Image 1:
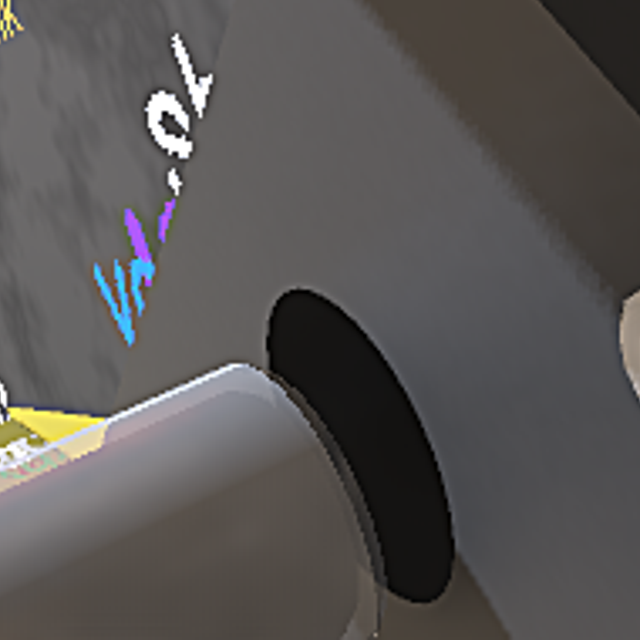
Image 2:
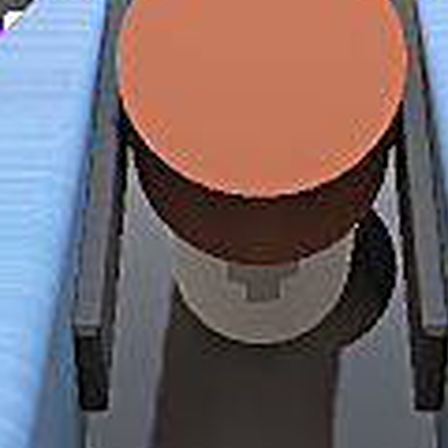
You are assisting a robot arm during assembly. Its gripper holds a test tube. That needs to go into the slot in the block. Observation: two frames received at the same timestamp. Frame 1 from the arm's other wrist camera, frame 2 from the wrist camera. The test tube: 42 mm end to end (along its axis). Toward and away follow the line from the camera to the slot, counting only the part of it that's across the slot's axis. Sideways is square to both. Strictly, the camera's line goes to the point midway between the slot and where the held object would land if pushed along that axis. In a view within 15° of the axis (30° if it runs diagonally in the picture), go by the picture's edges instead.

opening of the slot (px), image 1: [352, 441]
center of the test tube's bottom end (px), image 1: [305, 499]
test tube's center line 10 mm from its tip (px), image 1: [130, 585]
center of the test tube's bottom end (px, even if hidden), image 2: [261, 260]
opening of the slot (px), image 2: [305, 265]
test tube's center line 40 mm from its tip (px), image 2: [261, 71]
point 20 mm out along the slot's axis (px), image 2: [311, 187]
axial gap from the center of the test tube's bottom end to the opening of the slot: 2.1 mm
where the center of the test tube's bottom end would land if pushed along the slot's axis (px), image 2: [261, 267]
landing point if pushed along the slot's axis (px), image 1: [340, 482]
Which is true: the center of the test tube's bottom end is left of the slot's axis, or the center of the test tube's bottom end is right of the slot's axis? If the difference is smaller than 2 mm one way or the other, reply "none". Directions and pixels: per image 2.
left
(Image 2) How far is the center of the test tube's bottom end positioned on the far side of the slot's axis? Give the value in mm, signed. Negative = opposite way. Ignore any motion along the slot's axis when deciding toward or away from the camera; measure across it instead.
-0.3
